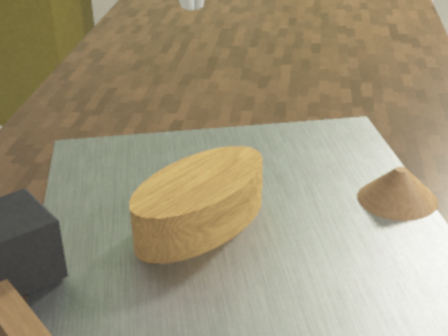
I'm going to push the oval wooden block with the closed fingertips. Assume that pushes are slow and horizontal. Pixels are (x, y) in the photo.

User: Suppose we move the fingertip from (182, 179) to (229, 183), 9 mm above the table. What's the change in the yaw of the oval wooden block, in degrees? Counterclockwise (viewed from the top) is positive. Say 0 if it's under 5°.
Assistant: -16
